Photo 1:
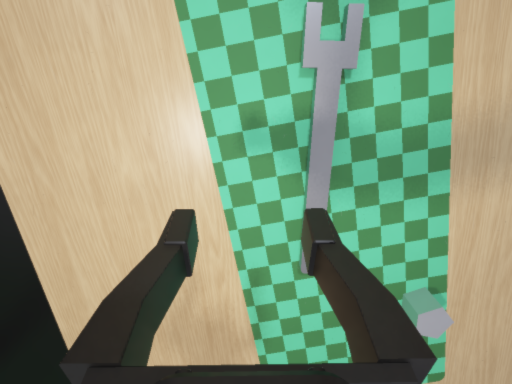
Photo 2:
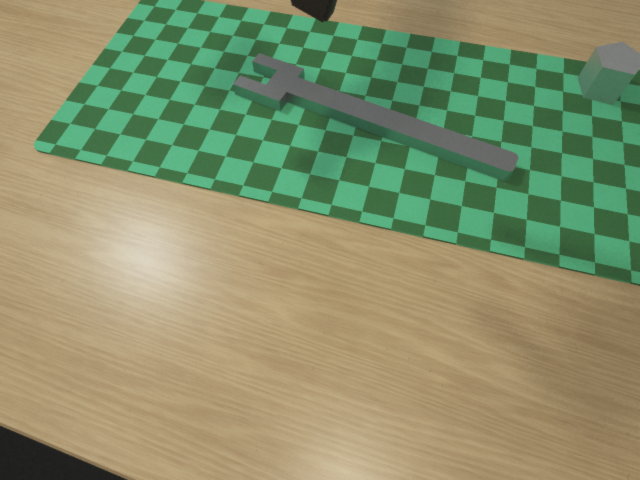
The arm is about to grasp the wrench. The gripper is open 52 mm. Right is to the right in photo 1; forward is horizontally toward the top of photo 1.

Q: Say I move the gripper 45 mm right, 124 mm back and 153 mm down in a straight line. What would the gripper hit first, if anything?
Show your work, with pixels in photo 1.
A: Path of the gripper's tip: (250, 225) to (291, 267)
Height above the table: 181 mm to 28 mm
Nothing is in the way.
Answer: Nothing
